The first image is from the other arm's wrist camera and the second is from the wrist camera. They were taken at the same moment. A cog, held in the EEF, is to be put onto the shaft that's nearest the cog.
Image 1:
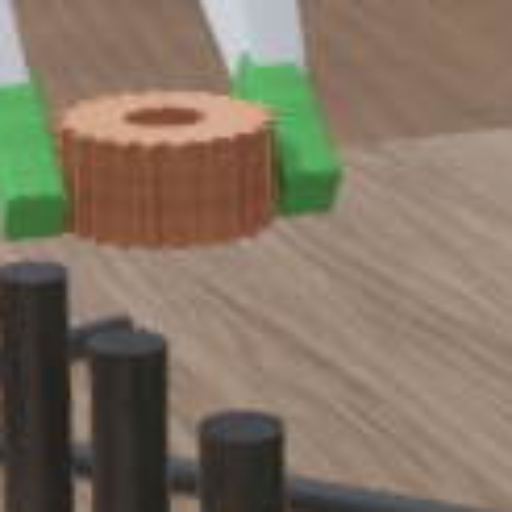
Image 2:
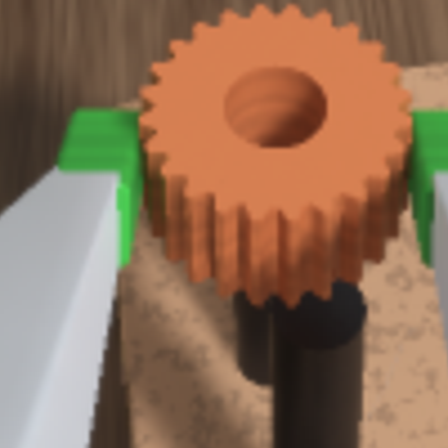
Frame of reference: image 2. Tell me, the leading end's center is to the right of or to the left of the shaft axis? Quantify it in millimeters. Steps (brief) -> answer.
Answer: Leading end at (275, 191), shaft at (319, 308)
Gap along the axis ≈ 14.4 mm
Pushed straight on, it lands at (275, 289)
Its miss has a component of 44.0 px left
Scale that way ≈ 10.58 px/mm
Offset = 44.0 / 10.58 = 4.2 mm
Answer: 4.2 mm left

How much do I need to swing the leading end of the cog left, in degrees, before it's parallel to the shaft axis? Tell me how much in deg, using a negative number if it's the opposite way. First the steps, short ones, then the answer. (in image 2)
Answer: Leading end at (275, 191)
10 mm back along its center line: (275, 118)
If it were straight, that would be at (275, 118)
The difference has a component of 0.0 px right
At about 11.39 px/mm, that's 0.0 / 11.39 = 0.0 mm
Its upper end leans asin(0.0 / 10) = 0° that way
Answer: 0
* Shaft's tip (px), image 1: (127, 341)
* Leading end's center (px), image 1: (166, 219)
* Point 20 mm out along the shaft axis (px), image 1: (124, 168)
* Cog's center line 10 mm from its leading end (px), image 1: (165, 131)
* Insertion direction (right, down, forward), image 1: [0.04, 0.96, 0.28]
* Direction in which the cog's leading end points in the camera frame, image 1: [0.04, 0.96, 0.28]
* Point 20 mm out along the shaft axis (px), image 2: (322, 170)
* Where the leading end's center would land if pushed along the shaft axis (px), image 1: (168, 343)
